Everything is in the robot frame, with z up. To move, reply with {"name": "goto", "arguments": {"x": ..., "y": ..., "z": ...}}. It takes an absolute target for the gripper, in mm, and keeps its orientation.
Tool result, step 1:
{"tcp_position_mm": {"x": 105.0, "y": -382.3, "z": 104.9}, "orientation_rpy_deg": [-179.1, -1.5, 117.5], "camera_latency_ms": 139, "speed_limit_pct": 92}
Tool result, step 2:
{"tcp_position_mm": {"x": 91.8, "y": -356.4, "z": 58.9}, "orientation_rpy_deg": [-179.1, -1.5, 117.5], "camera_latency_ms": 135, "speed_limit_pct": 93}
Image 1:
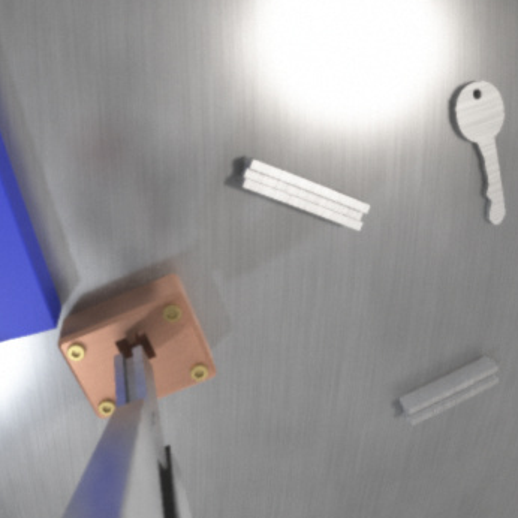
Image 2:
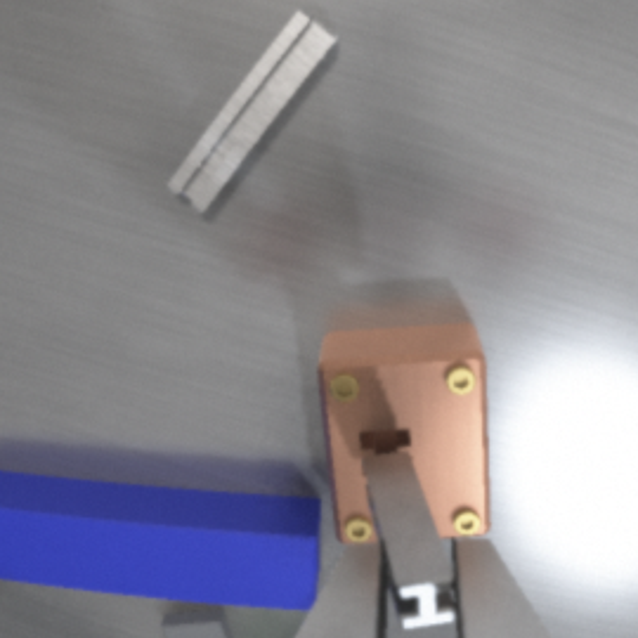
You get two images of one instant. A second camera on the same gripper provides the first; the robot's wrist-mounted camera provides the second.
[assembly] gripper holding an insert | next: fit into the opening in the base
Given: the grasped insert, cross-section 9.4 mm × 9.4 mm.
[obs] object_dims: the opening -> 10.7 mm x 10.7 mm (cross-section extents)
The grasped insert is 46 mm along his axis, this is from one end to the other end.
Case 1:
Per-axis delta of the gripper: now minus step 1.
{"x": -13.2, "y": 25.9, "z": -46.0}
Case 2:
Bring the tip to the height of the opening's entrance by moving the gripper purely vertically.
{"name": "goto", "arguments": {"x": 91.8, "y": -356.4, "z": 52.3}}
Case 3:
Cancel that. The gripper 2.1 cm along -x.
{"name": "goto", "arguments": {"x": 70.8, "y": -356.4, "z": 58.9}}
